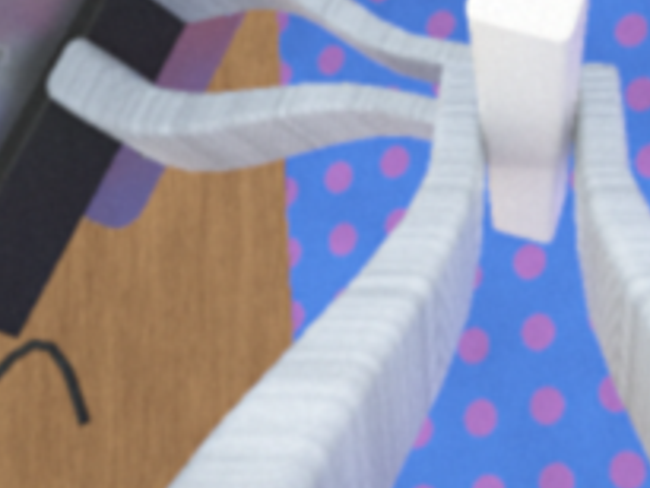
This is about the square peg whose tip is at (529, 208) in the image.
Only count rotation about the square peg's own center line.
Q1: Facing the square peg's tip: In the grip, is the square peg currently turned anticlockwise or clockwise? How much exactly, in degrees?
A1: anticlockwise, 16 degrees
